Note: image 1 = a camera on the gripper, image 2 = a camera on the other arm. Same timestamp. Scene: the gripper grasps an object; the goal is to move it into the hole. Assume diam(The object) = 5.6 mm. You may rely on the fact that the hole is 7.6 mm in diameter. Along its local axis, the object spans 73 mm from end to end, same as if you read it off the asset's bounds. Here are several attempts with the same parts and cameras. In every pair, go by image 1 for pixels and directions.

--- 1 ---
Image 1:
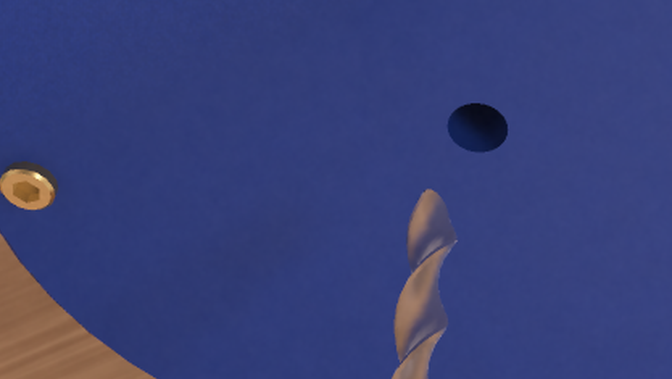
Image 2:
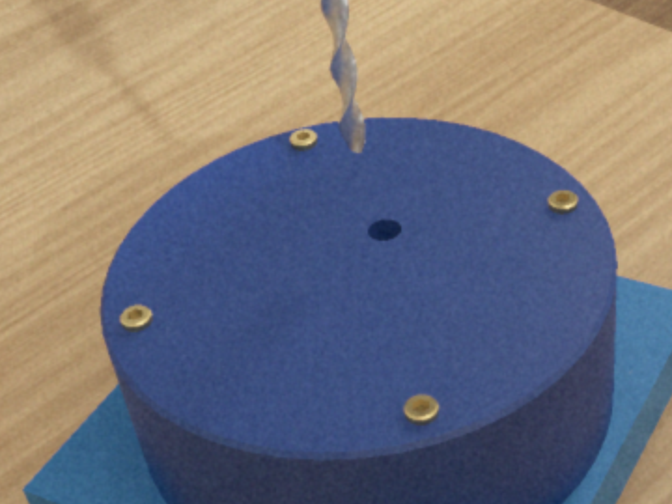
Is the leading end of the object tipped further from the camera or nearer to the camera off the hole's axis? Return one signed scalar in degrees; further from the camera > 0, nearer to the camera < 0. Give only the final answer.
1
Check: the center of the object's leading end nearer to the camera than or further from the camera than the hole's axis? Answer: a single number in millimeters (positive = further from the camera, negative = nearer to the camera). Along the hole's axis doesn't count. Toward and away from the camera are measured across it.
-3.3
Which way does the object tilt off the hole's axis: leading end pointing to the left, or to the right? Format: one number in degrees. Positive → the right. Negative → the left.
0
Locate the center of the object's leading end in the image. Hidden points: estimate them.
[435, 207]
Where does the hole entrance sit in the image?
[477, 128]

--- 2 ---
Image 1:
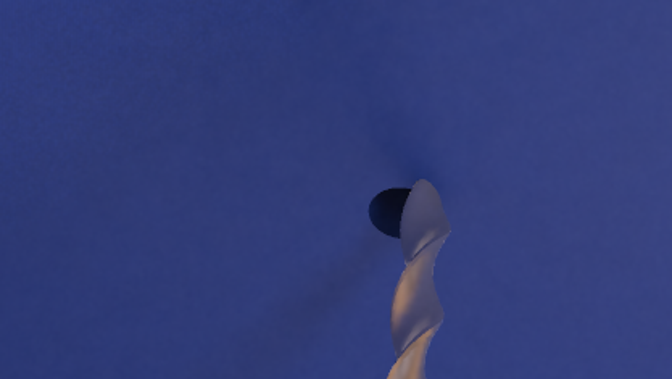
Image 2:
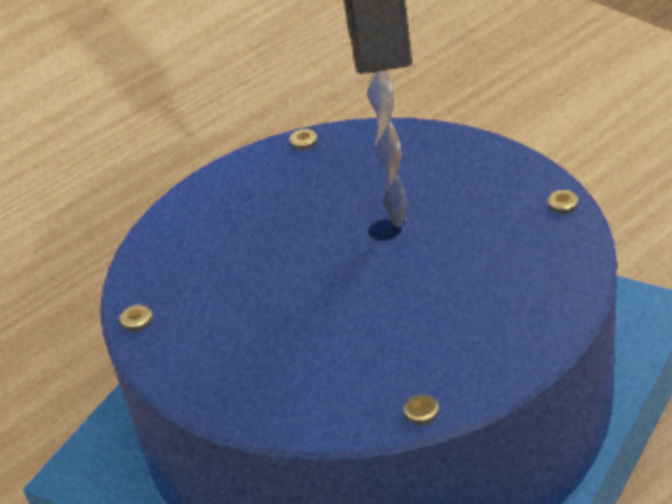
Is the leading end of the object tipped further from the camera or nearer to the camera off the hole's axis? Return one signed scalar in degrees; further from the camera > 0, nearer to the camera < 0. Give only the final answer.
0
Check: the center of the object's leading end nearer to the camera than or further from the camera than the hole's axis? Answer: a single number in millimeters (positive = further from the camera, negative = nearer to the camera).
-3.0
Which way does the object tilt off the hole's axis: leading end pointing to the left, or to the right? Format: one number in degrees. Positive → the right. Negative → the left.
1
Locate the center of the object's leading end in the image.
[428, 197]
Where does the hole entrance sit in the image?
[402, 213]

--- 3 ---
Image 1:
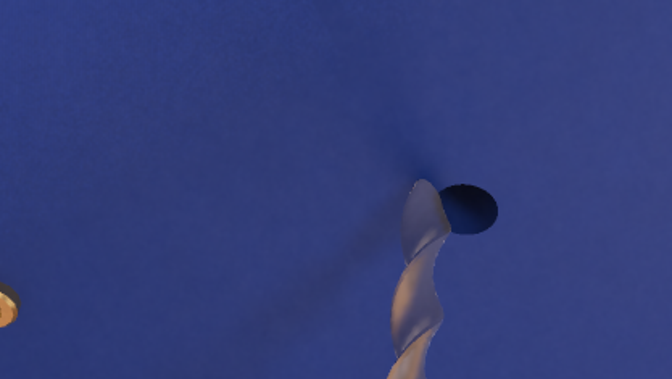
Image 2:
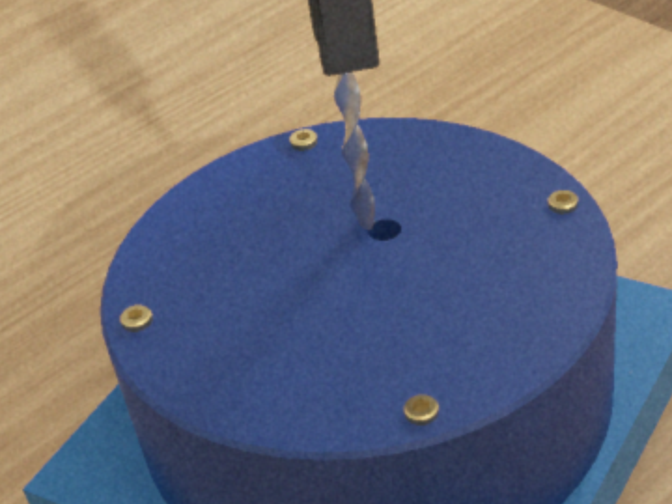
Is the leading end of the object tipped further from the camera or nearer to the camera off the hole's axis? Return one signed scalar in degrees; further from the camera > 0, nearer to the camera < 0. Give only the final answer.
0
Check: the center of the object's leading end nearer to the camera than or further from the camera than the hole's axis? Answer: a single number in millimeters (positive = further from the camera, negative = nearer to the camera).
-2.0
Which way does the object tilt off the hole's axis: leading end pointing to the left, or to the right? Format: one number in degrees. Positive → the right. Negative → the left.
0
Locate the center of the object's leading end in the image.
[428, 197]
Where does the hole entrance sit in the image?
[465, 209]
